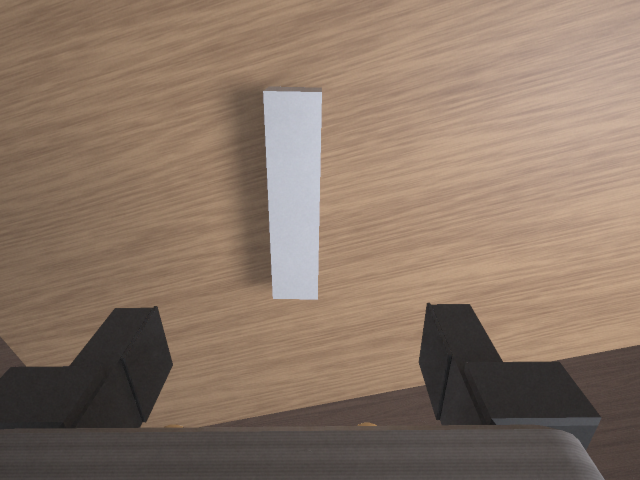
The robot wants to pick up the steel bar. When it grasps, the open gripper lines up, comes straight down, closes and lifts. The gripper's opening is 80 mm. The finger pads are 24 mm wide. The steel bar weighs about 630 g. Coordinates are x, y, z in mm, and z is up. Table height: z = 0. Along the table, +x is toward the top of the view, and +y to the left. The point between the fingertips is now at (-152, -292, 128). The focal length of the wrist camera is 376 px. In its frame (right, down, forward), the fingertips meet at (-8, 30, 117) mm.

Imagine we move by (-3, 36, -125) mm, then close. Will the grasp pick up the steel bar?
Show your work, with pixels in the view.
Open fingertips: (182, 199) and (313, 197)
Their height above the table: 3 mm
Way in: a finger hits the steel bar at (315, 229).
Answer: No.
